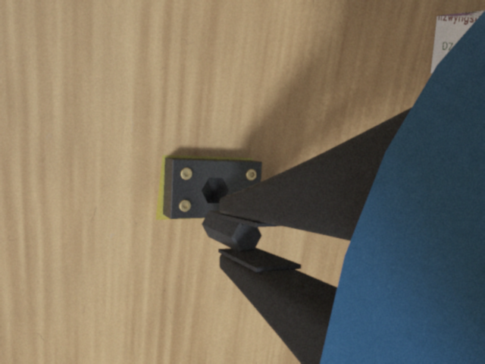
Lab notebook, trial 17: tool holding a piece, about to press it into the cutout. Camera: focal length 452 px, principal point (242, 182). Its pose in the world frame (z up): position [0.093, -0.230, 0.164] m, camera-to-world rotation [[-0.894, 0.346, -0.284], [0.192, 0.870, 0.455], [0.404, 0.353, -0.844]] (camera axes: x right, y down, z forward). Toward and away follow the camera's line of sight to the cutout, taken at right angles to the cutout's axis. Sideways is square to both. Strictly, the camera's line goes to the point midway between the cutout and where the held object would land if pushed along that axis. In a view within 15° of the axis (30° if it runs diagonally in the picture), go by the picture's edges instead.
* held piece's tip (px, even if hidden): (214, 222)
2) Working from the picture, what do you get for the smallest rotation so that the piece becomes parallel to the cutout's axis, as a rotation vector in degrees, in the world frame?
[0, 3, 1]
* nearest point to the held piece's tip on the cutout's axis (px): (228, 194)
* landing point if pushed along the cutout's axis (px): (202, 216)
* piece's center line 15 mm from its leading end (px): (232, 230)
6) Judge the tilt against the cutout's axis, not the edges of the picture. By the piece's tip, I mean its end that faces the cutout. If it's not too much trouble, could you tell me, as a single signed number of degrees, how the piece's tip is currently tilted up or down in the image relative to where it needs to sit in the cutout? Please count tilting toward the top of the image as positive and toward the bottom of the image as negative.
-2°
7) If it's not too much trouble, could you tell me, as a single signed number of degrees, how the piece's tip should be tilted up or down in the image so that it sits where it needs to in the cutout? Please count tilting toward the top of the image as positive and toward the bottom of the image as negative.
+2°
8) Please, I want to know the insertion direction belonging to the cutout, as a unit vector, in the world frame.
[0.09, 0.23, -0.97]
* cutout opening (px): (215, 190)
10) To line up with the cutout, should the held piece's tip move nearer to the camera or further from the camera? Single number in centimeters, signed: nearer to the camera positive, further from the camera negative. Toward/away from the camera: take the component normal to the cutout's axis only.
-0.1
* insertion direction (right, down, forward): [-0.43, -0.11, 0.90]
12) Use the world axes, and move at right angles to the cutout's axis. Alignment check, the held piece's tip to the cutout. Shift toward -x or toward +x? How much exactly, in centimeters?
0.9 cm -x
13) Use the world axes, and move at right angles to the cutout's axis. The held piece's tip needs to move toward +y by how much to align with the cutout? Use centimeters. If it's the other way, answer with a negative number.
-0.8
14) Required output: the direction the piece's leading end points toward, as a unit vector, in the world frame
[0.14, 0.22, -0.96]
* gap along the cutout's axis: 1.3 cm
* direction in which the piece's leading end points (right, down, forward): [-0.47, -0.10, 0.88]
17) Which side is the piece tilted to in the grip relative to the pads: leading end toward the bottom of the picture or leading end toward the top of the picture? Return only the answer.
up
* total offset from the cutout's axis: 1.2 cm
